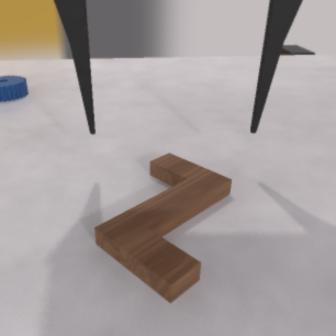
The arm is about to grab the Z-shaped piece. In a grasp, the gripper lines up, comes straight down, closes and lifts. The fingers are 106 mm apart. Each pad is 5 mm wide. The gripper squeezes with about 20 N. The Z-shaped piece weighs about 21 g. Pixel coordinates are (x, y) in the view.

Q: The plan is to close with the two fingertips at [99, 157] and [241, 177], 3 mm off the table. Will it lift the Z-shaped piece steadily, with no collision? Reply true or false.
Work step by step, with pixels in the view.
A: Way in: clear.
The fingers overlap it by 9 mm from their tips.
They meet a corner or a slope.
That's too steep for friction to hold.
Answer: false
